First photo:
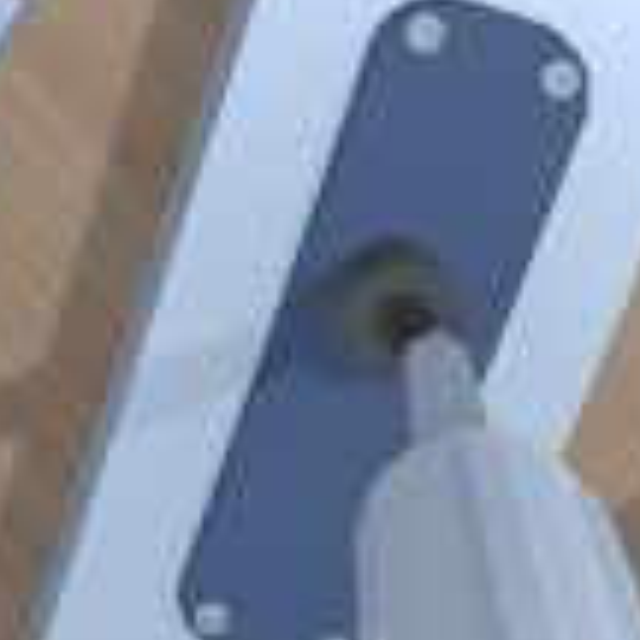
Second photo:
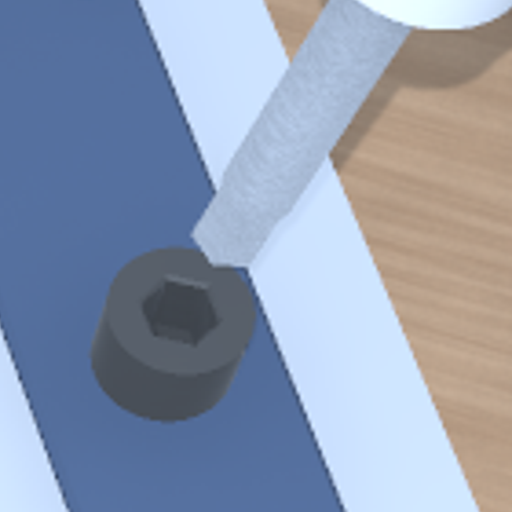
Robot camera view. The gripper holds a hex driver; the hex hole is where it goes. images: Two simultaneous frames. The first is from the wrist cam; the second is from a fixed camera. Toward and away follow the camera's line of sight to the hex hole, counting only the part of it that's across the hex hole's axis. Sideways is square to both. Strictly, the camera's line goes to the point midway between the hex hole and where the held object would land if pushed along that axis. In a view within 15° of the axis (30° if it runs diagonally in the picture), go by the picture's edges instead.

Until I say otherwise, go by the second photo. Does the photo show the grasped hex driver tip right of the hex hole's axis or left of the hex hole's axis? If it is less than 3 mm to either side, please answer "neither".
neither

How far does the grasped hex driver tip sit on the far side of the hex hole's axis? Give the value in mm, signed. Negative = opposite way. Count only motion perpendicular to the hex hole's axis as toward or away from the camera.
-2

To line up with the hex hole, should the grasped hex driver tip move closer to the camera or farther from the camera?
farther

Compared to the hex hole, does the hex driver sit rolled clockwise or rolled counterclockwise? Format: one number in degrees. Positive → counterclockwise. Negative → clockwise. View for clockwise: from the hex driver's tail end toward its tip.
14

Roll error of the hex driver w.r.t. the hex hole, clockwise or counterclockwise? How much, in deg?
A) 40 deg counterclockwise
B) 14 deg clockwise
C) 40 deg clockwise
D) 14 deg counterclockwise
D

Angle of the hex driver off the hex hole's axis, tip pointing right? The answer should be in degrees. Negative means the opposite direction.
-7

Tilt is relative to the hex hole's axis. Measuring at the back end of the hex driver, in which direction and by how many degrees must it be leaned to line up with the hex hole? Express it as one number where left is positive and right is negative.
+7°
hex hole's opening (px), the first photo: (404, 326)
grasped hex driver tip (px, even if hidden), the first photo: (435, 361)
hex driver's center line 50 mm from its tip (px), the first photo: (472, 525)
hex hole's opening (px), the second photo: (180, 310)
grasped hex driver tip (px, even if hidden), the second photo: (226, 239)
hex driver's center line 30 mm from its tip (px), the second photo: (328, 79)
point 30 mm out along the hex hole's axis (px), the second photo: (239, 156)
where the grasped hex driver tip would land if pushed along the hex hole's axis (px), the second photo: (190, 333)
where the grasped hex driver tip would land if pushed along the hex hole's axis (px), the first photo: (412, 304)

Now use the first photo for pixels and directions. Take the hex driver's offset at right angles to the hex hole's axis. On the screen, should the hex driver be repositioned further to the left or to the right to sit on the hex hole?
It should be repositioned further to the left.

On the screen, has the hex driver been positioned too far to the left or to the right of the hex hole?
It has been positioned too far to the right.

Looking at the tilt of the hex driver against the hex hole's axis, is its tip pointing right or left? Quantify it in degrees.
right, 3 deg

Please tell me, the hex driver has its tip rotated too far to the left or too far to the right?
Too far to the right.
